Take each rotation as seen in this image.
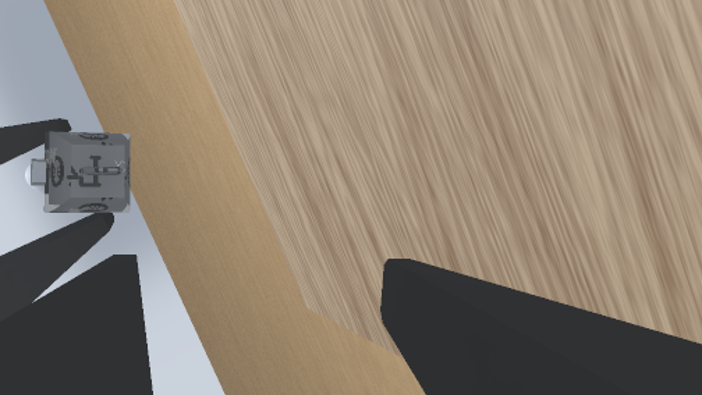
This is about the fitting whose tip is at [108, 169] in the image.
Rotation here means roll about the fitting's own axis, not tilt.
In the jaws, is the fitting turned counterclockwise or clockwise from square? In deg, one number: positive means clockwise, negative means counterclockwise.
27.0
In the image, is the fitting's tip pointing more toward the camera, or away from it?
toward
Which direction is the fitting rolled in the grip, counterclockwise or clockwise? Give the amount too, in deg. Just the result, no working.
27.0 deg clockwise
